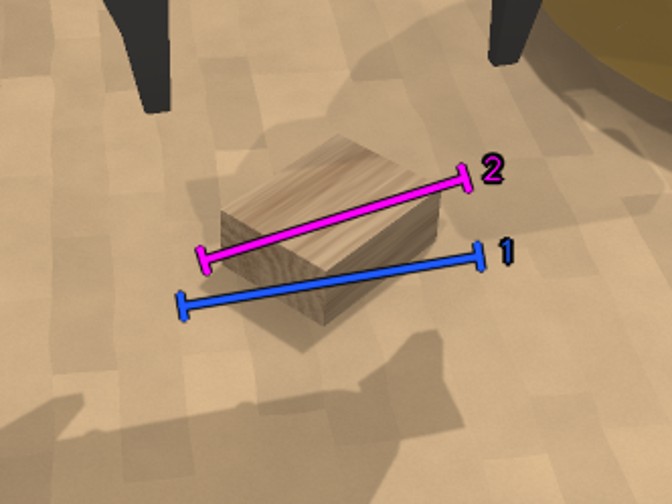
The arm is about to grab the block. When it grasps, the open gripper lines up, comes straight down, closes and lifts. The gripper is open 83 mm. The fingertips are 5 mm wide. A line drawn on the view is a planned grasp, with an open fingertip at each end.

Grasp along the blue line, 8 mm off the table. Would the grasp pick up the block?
No
